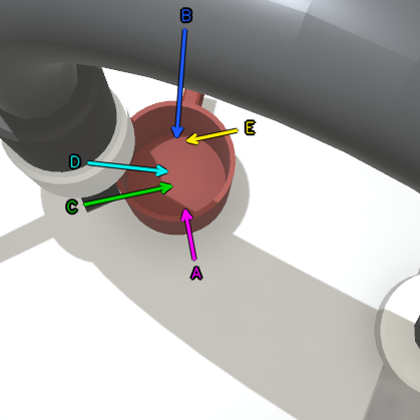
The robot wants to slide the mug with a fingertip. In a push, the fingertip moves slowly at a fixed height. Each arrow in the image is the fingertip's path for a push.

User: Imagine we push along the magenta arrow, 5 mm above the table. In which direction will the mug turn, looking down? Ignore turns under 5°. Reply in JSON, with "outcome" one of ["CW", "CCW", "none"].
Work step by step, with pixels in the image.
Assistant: The push goes from [194, 258] to [185, 211].
In the image, it goes mostly up.
The center of mass is at [177, 166]. Projected to the push's height, it's at [178, 173].
The push's line passes through the center of mass.
Pushing up, through the center of mass, slides it with almost no turn.
Answer: {"outcome": "none"}
